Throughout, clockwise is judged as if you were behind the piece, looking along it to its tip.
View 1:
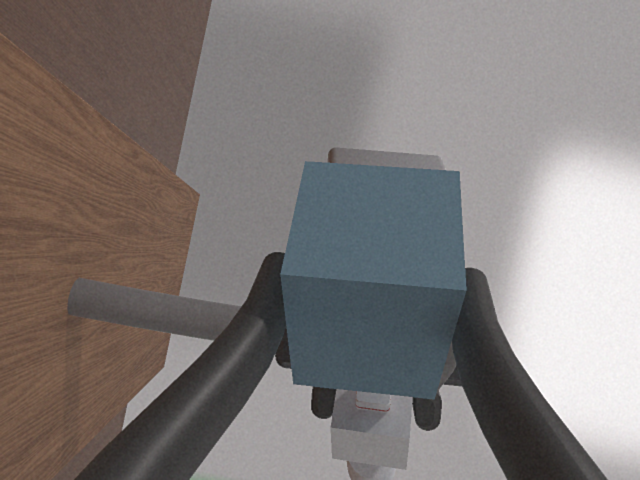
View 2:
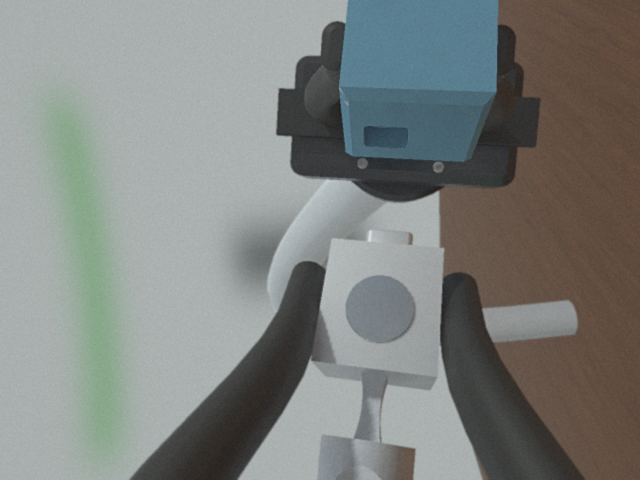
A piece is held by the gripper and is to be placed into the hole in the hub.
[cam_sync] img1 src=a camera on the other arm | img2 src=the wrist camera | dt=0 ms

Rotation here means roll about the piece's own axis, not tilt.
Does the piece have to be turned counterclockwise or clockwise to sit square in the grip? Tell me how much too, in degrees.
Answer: 2.6 degrees clockwise
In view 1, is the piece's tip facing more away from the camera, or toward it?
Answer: toward
